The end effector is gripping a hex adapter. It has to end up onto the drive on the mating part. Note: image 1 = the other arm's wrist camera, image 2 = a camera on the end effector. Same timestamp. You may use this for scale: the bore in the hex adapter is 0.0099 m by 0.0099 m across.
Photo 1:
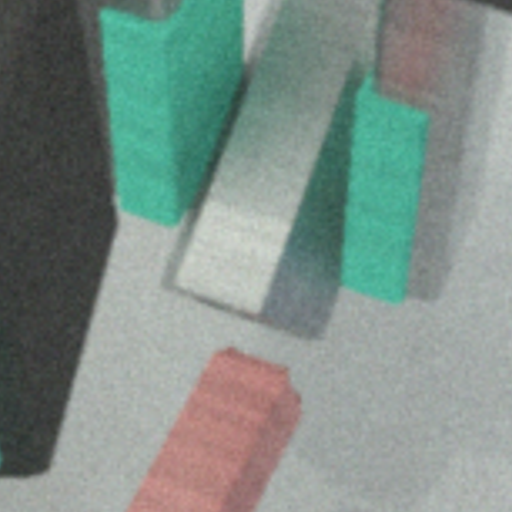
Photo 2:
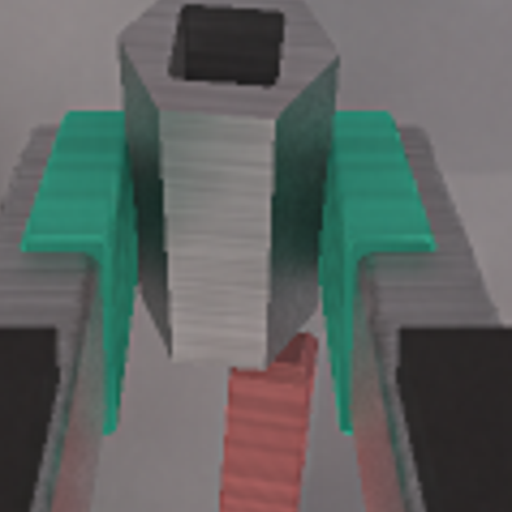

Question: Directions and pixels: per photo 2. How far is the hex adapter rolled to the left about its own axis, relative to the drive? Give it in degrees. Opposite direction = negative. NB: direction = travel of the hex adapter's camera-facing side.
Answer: -4
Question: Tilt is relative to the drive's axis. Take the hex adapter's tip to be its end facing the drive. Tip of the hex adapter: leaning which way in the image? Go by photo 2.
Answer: Right
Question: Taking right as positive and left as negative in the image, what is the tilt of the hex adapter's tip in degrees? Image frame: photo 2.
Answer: 2°
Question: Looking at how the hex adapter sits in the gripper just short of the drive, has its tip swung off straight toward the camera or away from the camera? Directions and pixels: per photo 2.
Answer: Its tip has swung 20° away from the camera.
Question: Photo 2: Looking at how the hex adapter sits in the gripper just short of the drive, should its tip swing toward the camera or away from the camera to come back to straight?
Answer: Its tip should swing 20° toward the camera.
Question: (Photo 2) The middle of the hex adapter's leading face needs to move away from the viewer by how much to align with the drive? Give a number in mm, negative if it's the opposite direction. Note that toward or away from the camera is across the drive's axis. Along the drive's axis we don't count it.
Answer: -0.4
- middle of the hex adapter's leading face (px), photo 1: (239, 314)
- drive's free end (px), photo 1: (265, 370)
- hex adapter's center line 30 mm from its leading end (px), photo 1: (330, 70)
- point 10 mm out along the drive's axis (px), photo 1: (304, 296)
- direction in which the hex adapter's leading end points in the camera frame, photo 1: [-0.33, 0.93, -0.18]
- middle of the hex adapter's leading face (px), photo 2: (228, 302)
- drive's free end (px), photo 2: (276, 345)
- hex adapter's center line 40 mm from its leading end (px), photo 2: (228, 56)
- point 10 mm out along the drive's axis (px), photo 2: (283, 274)
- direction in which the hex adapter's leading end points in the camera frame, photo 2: [0.00, 0.64, 0.77]
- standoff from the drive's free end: 5.3 mm
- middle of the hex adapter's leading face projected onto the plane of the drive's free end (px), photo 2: (225, 338)
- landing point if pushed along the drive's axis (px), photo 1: (217, 353)
